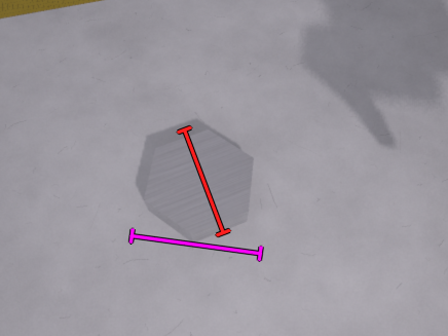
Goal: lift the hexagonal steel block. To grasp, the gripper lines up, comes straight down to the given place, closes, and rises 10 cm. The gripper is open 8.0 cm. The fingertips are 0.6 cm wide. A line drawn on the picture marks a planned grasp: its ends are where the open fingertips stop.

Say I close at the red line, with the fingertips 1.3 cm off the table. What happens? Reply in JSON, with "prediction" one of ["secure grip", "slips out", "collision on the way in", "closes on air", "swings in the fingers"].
{"prediction": "secure grip"}
